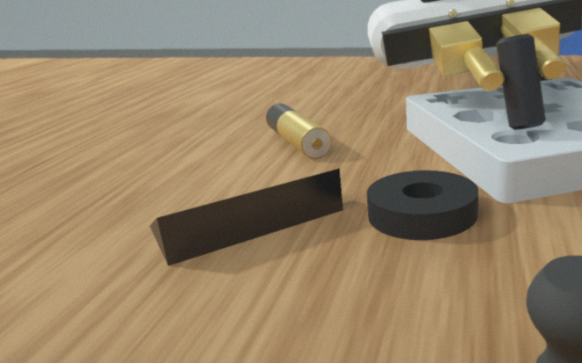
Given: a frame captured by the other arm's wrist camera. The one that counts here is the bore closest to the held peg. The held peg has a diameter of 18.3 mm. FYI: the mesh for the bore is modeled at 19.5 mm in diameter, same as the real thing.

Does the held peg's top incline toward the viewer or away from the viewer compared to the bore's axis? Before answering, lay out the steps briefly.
If it were straight, the held peg would be seen about 73° from end-on
It's seen about 85° from end-on
Its top leans 85 - 73 = 12° away from the viewer, so its bottom points toward the viewer
Answer: away
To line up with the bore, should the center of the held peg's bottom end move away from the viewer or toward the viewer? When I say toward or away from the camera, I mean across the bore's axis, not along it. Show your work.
Bottom at [527, 127], bore at [515, 136]
Gap along the axis ≈ 4.2 mm
Pushed straight in, it lands at [527, 135]
Its miss has a component of 1.9 px away from the viewer
Scale that way ≈ 0.61 px/mm
Offset = 1.9 / 0.61 = 3.1 mm
Answer: toward
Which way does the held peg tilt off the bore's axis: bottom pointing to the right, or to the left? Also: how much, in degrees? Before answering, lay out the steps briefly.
Bottom at [527, 127]
30 mm back along its center line: [518, 65]
If it were straight, that would be at [531, 65]
The difference has a component of 12.8 px to the left
At about 2.12 px/mm, that's 12.8 / 2.12 = 6.0 mm
Its top leans asin(6.0 / 30) = 12° that way, so its bottom points to the right
Answer: right, 12°
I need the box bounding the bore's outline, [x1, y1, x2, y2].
[495, 130, 535, 143]
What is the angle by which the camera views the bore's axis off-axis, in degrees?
72°
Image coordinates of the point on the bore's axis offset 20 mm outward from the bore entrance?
[517, 96]
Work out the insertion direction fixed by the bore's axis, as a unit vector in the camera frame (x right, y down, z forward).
[0.02, 0.91, 0.42]
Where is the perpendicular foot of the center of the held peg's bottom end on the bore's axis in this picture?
[515, 128]
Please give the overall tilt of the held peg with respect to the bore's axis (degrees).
16°
